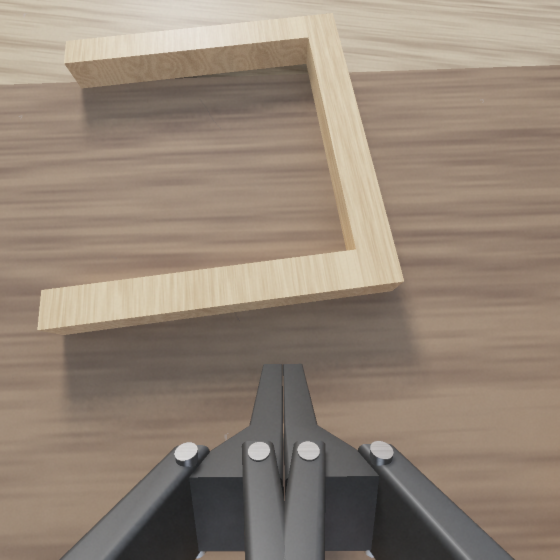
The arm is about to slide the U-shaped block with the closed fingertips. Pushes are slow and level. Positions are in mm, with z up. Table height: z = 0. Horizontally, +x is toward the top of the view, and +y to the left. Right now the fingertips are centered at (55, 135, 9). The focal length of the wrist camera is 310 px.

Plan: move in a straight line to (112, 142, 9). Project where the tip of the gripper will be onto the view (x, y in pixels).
(264, 237)

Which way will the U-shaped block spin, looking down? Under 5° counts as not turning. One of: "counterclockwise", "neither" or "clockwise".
neither

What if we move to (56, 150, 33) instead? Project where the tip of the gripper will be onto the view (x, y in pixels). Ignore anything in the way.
(227, 393)
